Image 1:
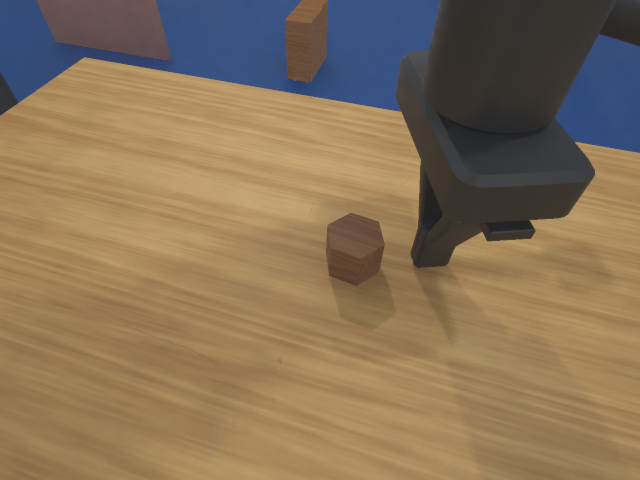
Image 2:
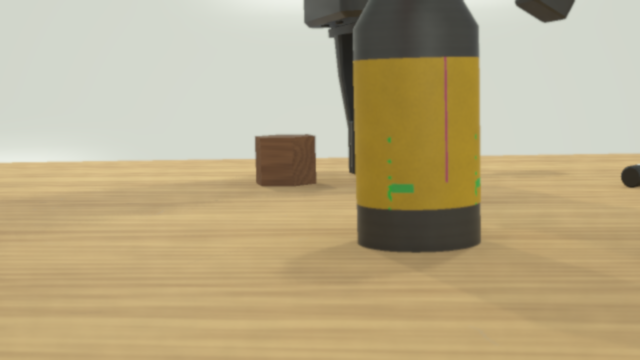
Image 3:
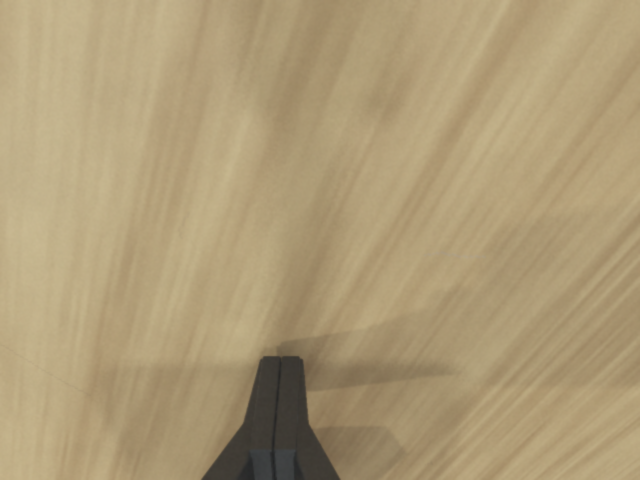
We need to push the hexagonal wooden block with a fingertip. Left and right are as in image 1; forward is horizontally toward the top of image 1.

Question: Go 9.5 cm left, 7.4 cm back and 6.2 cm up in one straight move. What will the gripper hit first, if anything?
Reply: Nothing
